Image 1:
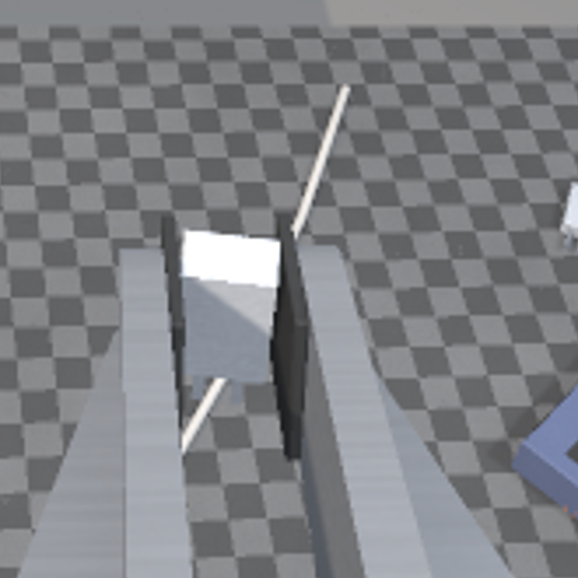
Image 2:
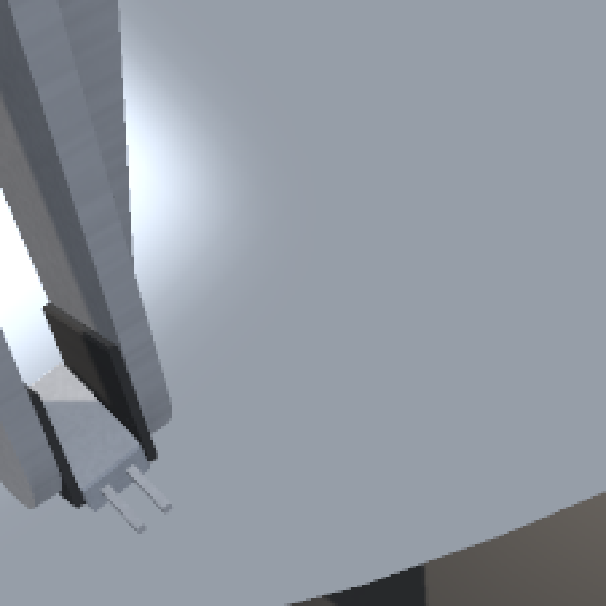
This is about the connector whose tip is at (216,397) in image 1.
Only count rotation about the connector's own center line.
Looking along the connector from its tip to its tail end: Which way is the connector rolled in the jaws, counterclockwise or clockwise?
Counterclockwise
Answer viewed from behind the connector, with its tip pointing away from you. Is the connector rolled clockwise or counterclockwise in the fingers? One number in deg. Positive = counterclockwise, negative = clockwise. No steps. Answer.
-9.0
